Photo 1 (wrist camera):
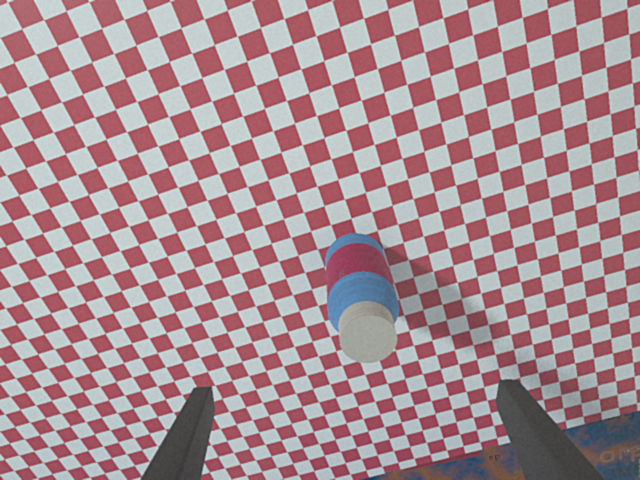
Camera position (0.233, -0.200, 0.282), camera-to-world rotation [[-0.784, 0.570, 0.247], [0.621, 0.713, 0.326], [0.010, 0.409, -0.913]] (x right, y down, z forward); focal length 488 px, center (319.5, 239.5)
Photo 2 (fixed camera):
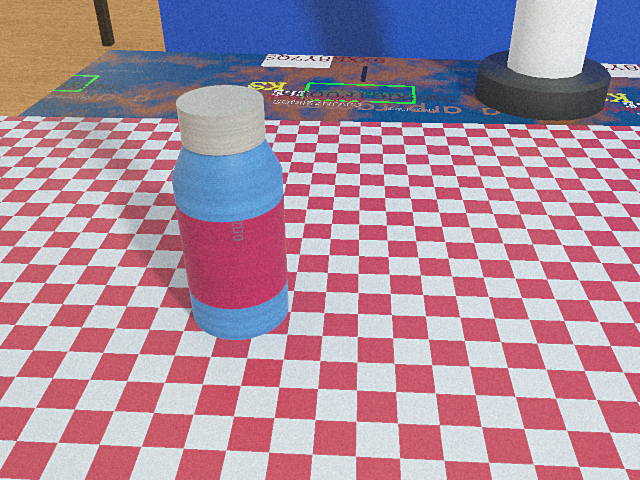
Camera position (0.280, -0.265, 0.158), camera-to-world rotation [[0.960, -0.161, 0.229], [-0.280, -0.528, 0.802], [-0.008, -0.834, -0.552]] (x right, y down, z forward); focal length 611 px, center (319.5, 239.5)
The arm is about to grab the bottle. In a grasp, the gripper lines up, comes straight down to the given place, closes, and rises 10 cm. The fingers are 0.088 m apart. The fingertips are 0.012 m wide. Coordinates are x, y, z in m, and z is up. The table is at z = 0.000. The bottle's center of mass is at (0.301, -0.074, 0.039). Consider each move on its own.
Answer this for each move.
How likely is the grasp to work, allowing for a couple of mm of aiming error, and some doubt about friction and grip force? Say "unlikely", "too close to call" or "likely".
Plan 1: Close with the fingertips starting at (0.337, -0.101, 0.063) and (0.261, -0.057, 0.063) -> too close to call
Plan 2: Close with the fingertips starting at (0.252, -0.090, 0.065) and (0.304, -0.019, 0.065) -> unlikely
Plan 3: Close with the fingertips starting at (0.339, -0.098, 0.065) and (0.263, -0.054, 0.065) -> likely
